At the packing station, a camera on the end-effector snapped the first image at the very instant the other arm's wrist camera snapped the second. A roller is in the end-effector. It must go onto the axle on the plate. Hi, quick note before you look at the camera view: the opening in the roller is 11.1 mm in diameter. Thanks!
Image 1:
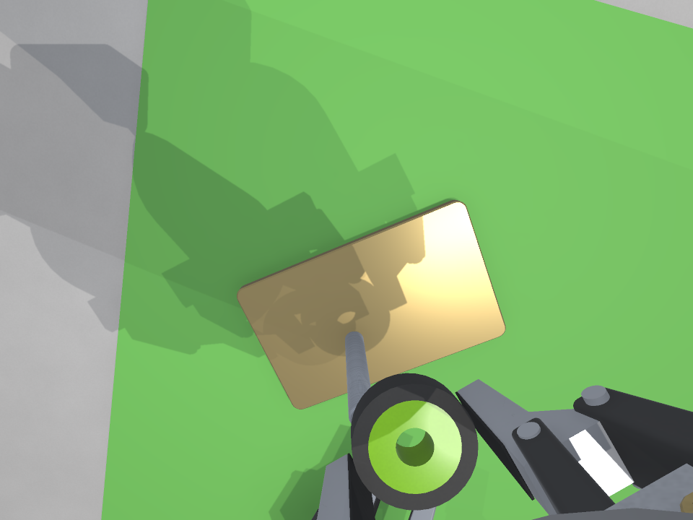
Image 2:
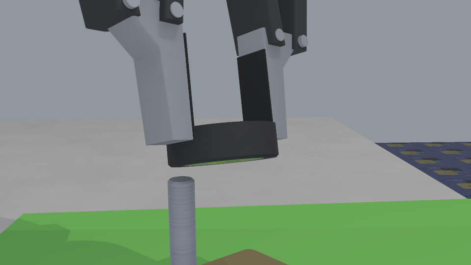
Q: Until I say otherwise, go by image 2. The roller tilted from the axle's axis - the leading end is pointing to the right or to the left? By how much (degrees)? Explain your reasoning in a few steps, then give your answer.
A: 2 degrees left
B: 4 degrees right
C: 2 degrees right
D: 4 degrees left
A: Leading end at [223, 162]
10 mm back along its center line: [221, 132]
If it were straight, that would be at [223, 132]
The difference has a component of 2.1 px to the left
At about 3.04 px/mm, that's 2.1 / 3.04 = 0.7 mm
Its rear end leans asin(0.7 / 10) = 4° that way, so its leading end points to the right
Answer: B
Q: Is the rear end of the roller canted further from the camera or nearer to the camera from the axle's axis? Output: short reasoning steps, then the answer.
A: Leading end at [223, 162]
10 mm back along its center line: [221, 132]
If it were straight, that would be at [223, 132]
The difference has a component of 1.2 px further from the camera
At about 0.48 px/mm, that's 1.2 / 0.48 = 2.5 mm
Its rear end leans asin(2.5 / 10) = 14° that way, so its leading end points nearer to the camera
Answer: further
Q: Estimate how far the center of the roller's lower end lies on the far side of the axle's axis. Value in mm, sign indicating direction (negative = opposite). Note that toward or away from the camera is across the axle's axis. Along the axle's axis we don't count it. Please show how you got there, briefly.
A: Image 2: leading end at [223, 162], axle at [181, 179]
Image 1: leading end at [408, 429], axle at [362, 417]
Let g be the gap along the axis, d the offset away from image 2's camera, and s the offset to the right in image 2
s ≈ 14.1 mm
In image 2 it looks 5.0 mm out along the axis: 0.97 g + 0.25 d - 0.01 s = 5.0
In image 1 it looks 4.7 mm out along the axis: 0.62 g - 0.74 d + 0.26 s = 4.7
Solving: g = 4.7 mm, d = 2.5 mm
Answer: 2.5
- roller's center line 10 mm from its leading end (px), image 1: [414, 445]
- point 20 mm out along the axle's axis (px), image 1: [366, 466]
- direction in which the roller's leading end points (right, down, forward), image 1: [0.00, 0.00, 1.00]
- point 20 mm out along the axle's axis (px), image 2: [179, 117]
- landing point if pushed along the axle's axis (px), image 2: [224, 175]
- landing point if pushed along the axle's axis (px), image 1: [405, 419]
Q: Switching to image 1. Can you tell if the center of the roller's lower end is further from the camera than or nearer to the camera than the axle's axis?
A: further
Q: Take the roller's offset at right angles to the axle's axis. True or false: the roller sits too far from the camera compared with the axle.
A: True
